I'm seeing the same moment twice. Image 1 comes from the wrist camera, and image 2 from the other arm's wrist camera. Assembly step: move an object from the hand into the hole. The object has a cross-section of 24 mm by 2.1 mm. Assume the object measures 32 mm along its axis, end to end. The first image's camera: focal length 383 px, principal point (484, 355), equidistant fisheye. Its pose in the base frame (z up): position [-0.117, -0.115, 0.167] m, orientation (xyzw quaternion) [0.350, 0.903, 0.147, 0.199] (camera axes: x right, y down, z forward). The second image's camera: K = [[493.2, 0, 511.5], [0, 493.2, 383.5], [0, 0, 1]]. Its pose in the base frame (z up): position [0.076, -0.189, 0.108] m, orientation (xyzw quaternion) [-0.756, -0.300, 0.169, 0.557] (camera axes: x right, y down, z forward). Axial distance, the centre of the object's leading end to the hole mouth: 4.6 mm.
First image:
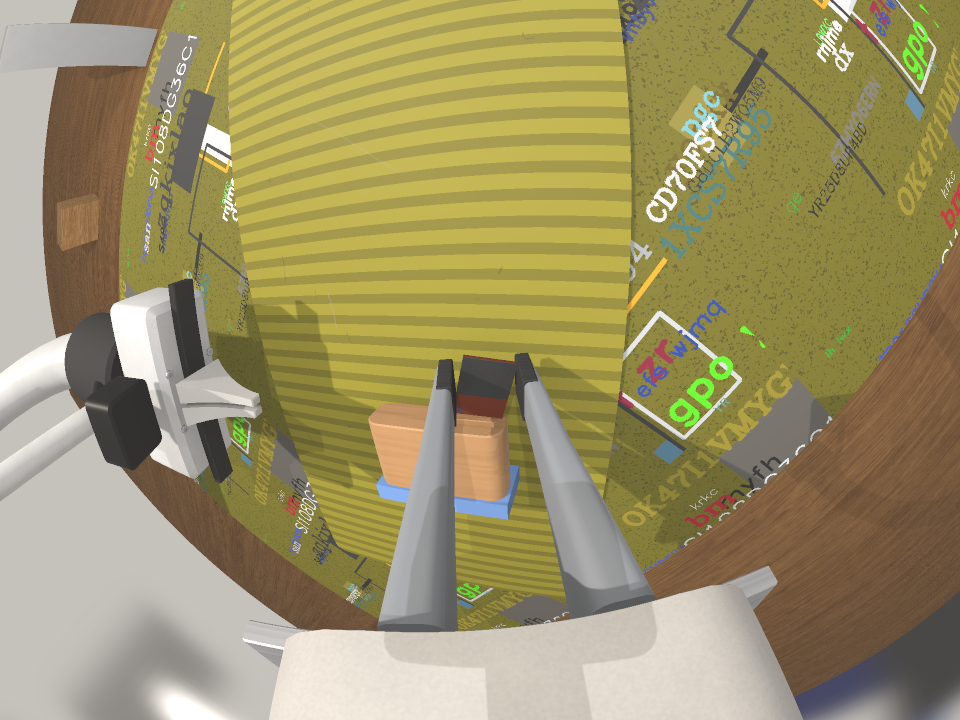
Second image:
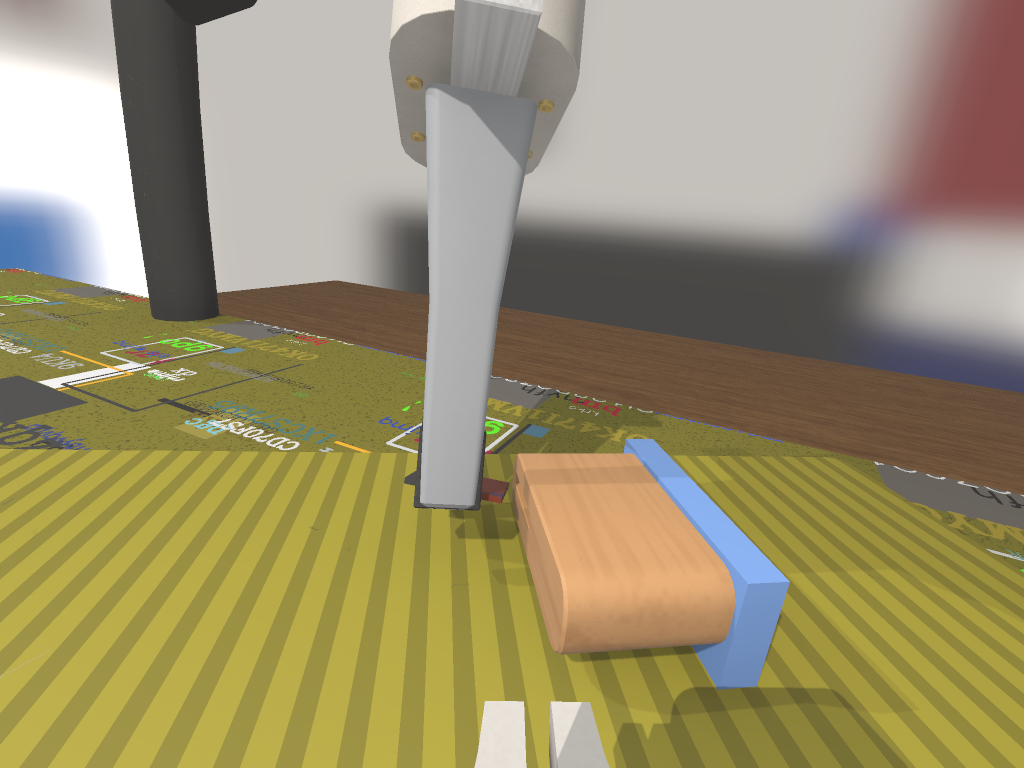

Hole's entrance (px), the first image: (467, 422)
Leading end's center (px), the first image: (477, 414)
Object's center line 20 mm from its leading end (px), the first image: (485, 381)
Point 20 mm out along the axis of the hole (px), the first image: (463, 386)
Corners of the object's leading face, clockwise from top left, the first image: (452, 410), (501, 415), (502, 418), (452, 413)
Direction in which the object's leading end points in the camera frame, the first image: [-0.19, 0.83, 0.52]
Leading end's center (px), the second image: (505, 492)
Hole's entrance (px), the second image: (521, 498)
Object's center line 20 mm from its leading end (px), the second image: (448, 480)
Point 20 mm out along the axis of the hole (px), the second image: (461, 499)
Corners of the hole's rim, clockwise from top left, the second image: (516, 472), (529, 515), (528, 527), (515, 483)
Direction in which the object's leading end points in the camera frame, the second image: [0.98, 0.18, -0.08]
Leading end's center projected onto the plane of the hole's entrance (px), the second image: (519, 492)
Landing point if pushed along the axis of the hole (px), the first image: (478, 422)

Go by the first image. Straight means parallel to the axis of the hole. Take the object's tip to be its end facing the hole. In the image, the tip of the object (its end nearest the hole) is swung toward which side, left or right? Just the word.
left

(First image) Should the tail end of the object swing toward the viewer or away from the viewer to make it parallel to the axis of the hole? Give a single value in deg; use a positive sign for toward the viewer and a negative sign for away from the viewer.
-10

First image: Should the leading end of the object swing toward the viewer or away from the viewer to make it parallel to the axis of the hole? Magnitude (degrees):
10° toward

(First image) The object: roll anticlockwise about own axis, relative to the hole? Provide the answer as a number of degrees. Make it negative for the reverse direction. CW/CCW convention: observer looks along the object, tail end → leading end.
18

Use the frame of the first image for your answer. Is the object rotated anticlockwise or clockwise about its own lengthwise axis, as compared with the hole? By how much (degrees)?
18° anticlockwise

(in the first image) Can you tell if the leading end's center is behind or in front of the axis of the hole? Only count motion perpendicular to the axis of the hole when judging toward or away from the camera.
In front

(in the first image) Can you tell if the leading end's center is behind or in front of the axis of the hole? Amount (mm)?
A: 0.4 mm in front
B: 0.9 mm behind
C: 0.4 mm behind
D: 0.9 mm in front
D

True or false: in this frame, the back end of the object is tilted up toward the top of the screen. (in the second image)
True
